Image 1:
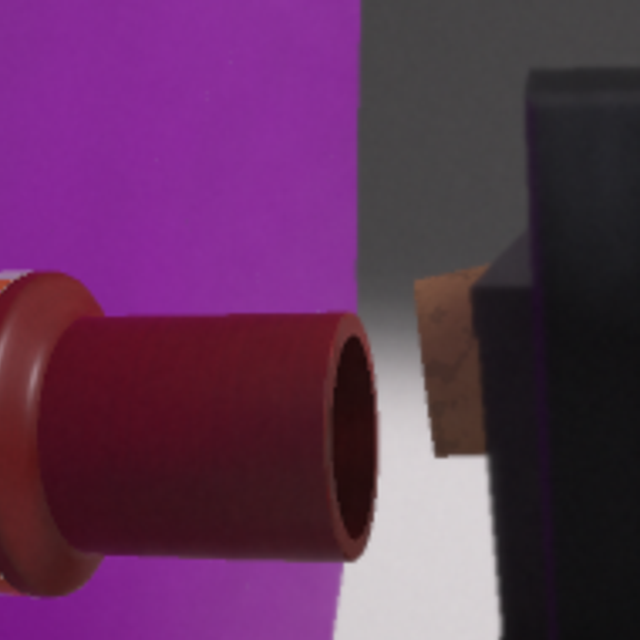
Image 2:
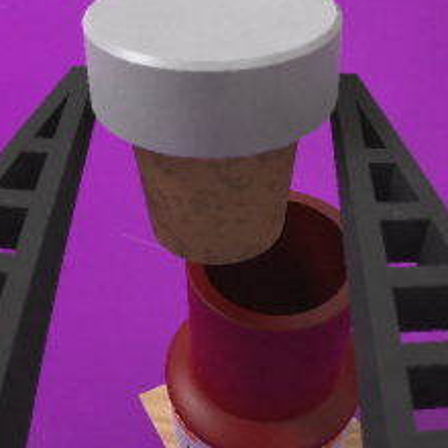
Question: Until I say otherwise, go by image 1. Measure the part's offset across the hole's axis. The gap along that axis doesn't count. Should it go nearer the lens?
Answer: No

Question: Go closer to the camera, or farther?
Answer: Farther.

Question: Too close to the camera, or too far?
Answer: Too close.

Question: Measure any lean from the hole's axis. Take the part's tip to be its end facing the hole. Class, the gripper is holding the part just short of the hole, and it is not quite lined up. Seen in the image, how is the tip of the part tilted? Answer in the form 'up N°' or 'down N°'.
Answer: down 6.1°

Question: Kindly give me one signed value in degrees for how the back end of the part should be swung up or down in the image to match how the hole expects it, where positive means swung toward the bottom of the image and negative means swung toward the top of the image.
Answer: +6.1°

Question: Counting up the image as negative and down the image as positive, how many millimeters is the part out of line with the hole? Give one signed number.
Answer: -10.1 mm

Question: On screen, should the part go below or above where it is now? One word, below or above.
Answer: below

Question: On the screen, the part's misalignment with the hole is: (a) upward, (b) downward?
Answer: (a) upward

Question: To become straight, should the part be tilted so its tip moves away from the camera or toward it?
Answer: It should be tilted so its tip moves away from the camera.

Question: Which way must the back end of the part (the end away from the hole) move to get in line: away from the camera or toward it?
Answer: Toward it

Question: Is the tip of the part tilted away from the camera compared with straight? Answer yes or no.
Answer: no
